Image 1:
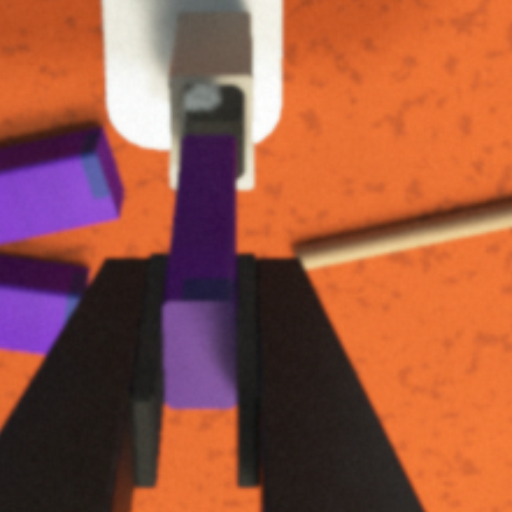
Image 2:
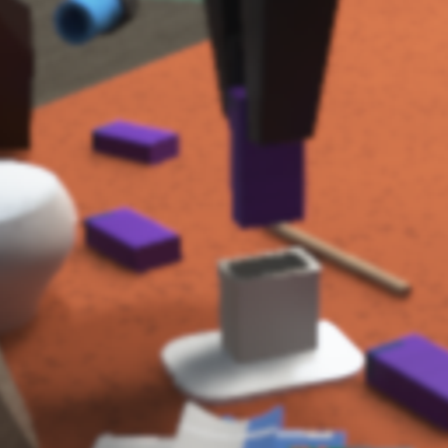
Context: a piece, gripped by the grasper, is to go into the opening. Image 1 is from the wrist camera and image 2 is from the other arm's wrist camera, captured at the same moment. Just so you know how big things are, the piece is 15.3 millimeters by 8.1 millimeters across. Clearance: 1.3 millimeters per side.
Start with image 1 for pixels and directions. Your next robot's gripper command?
It's lined up and straight, so guide it straight in.
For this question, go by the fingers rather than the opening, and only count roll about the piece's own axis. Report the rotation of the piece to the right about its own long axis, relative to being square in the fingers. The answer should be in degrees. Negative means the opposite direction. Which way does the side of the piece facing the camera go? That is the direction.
0
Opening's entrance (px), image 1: [211, 133]
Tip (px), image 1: [209, 180]
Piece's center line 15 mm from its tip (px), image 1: [205, 261]
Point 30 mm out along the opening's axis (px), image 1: [203, 288]
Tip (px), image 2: [268, 219]
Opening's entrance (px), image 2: [268, 264]
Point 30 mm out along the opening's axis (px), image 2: [267, 133]
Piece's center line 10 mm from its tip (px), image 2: [267, 176]
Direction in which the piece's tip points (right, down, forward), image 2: [0.03, 0.86, 0.51]
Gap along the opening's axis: 10.7 mm
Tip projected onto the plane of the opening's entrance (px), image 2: [268, 264]
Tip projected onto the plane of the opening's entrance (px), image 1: [211, 133]
